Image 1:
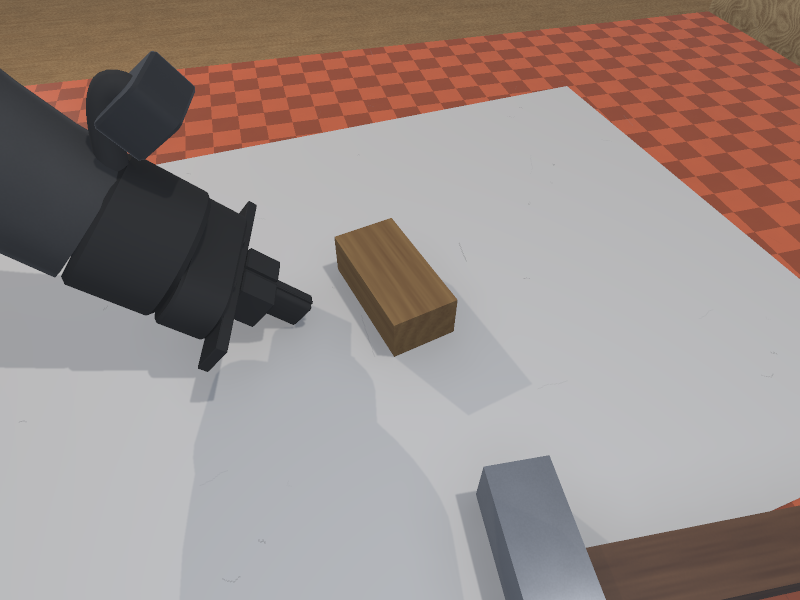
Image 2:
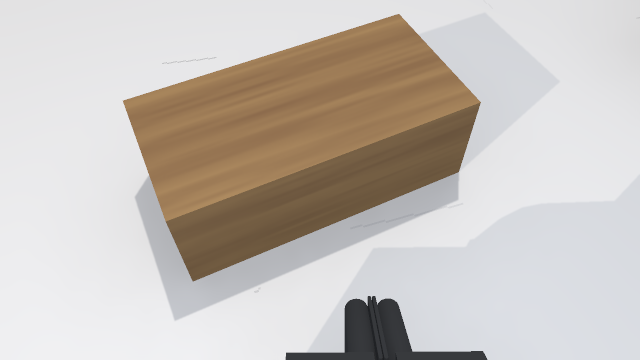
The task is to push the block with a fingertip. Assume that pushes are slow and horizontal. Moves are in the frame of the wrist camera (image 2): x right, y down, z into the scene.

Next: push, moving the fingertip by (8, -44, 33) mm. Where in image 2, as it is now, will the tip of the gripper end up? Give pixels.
(388, 148)

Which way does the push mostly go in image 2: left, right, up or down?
up

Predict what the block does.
It slides, and turns counterclockwise by about 20° (seen from above).

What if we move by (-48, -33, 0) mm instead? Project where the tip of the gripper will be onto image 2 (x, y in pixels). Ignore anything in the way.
(154, 190)

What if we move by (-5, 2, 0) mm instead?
(346, 347)

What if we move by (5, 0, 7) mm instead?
(387, 328)
